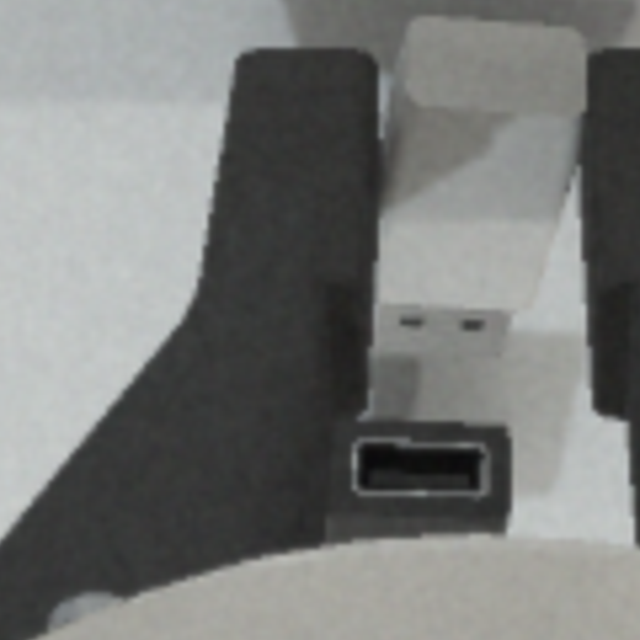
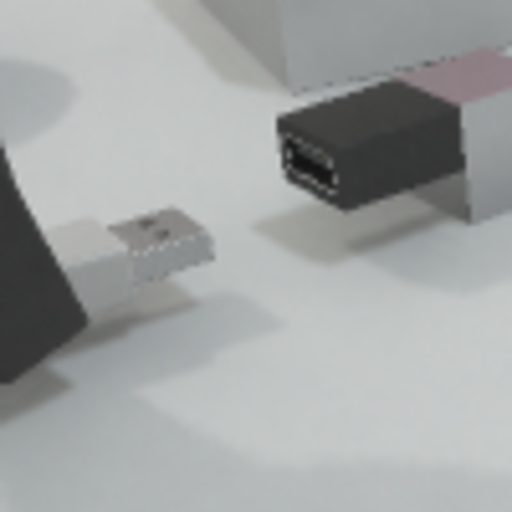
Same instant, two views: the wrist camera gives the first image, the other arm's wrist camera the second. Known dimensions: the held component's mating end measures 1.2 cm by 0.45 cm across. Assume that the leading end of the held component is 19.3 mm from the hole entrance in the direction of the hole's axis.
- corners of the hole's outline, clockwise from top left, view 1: (357, 442), (484, 447), (483, 494), (355, 489)
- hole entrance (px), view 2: (310, 163)
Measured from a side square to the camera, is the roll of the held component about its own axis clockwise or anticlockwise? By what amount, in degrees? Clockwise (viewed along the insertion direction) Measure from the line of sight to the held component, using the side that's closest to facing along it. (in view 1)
11° anticlockwise
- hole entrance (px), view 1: (420, 468)
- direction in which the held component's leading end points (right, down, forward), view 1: [-0.13, 0.58, 0.80]
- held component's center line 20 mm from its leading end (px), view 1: (462, 214)
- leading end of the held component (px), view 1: (435, 332)
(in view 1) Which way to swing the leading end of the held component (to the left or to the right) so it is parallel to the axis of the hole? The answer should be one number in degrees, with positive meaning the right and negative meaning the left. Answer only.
3
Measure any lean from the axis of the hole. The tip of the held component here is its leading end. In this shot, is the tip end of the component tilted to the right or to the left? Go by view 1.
It's tilted to the left.
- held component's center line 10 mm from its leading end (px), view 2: (128, 253)
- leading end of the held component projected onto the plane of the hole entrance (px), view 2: (313, 191)
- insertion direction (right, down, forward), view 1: [-0.08, 0.59, 0.81]
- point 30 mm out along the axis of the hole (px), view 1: (439, 315)
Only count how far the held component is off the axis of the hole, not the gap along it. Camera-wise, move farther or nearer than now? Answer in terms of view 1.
Nearer
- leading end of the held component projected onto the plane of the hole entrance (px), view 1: (423, 428)
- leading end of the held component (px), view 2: (194, 232)
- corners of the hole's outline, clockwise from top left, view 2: (286, 136), (331, 159), (335, 191), (290, 168)
